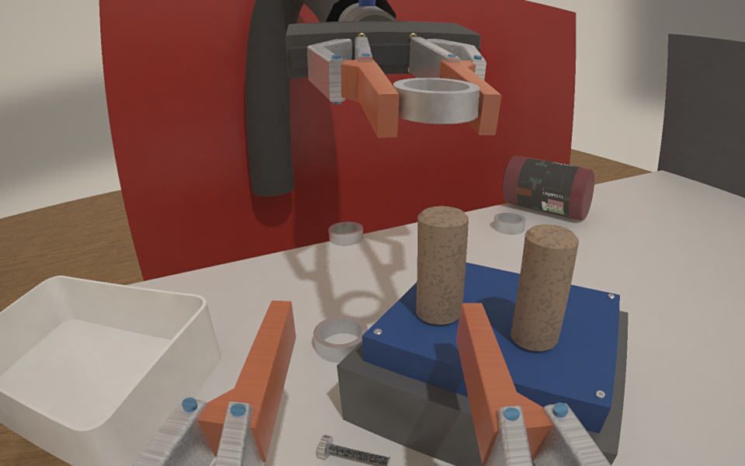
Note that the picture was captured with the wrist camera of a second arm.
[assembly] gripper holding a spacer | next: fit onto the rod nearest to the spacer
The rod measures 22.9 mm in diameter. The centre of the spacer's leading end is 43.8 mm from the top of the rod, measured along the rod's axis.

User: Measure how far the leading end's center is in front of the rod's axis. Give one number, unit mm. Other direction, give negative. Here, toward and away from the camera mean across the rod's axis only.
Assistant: -4.4
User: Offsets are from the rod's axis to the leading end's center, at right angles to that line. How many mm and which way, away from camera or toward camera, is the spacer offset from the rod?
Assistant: 4.4 mm away from the camera.
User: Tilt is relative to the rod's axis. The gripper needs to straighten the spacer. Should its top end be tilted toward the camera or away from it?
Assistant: away
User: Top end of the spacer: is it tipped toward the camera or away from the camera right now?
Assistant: toward
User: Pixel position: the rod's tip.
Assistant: (443,213)
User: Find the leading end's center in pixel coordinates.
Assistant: (435,112)
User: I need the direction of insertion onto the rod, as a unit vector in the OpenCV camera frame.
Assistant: [0.03, 0.92, 0.39]
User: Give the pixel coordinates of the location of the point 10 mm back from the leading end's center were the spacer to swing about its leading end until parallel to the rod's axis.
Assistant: (435,89)
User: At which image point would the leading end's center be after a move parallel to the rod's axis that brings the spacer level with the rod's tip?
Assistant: (434,209)
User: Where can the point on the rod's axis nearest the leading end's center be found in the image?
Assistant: (445,113)
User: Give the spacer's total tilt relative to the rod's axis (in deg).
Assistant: 8°
